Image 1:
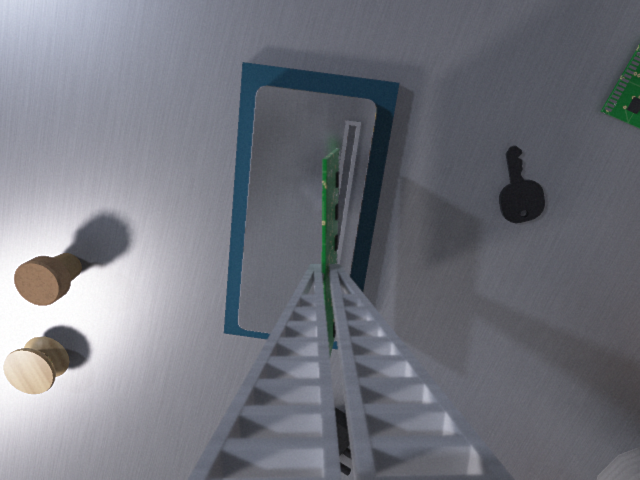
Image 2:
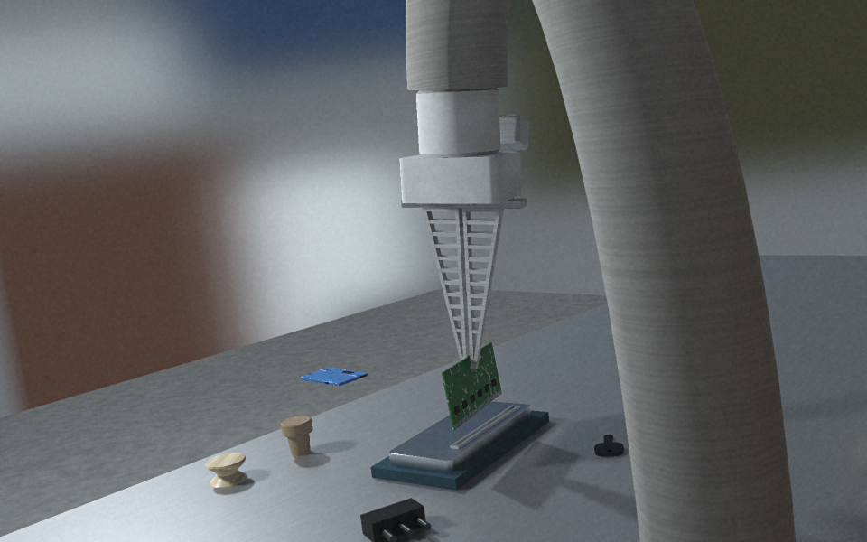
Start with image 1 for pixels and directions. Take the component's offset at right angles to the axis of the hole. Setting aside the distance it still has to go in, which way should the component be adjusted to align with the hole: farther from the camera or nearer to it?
Nearer
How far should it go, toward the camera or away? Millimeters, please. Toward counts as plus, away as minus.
+9 mm
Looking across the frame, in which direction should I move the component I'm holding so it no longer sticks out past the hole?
To the right.
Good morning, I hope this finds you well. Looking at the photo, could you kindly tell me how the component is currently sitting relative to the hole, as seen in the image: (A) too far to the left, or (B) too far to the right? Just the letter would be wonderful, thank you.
A
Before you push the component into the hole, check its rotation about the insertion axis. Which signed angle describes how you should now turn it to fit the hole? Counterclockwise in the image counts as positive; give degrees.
-7°
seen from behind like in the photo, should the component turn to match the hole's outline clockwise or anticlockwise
clockwise
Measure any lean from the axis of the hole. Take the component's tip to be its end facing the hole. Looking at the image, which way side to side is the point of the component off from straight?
Right
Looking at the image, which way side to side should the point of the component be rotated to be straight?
Left
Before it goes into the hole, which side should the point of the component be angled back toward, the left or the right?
It should be angled back toward the left.
